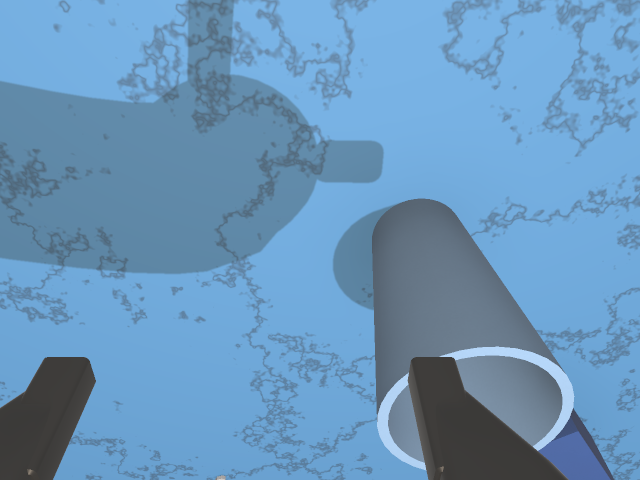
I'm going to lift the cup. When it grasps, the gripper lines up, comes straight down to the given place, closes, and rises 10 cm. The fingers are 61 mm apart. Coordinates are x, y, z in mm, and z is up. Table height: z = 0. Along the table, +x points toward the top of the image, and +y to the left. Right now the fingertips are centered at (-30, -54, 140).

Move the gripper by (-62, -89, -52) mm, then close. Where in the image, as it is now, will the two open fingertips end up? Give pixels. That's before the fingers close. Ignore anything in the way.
(447, 376) and (621, 376)

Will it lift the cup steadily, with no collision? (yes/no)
yes

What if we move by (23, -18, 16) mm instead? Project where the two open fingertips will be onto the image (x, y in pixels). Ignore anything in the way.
(142, 337) and (562, 338)

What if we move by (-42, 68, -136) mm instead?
(67, 208) and (202, 209)
